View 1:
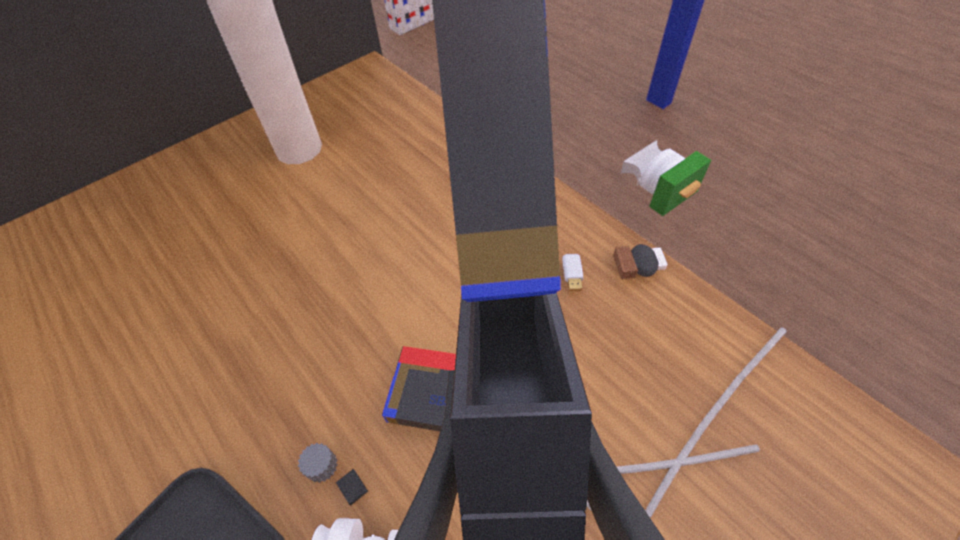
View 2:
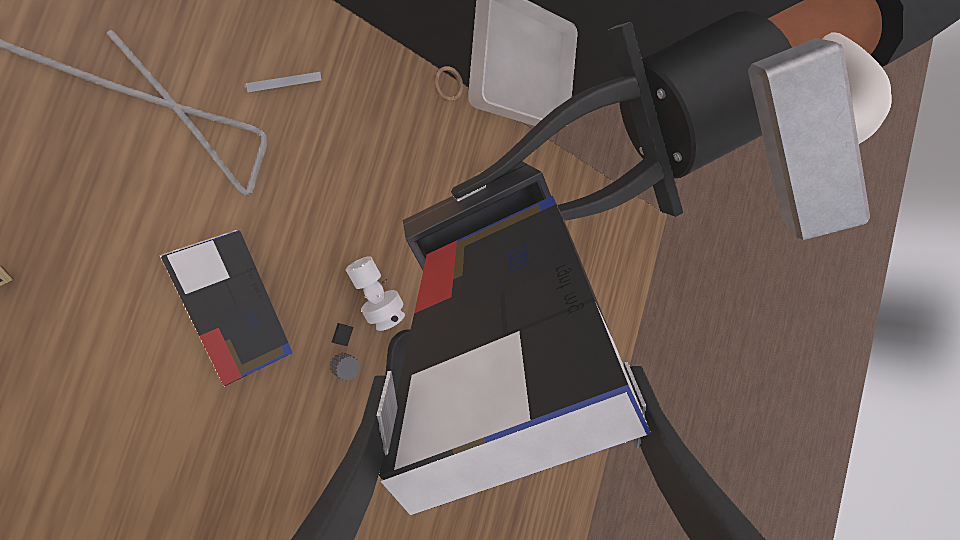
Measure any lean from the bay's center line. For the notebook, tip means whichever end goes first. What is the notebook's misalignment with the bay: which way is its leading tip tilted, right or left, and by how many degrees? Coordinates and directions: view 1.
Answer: Right, 2 degrees
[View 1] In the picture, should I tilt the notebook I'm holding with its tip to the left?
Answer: Yes
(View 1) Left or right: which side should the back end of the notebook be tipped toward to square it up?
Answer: Right
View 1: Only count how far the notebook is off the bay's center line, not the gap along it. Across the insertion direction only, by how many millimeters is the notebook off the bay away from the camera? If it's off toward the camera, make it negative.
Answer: -1.6 mm
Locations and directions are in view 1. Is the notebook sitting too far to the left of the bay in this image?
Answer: Yes
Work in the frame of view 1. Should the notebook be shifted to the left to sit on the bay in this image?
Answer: No
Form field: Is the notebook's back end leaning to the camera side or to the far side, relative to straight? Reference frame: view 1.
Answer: The back end leans 13° to the far side.
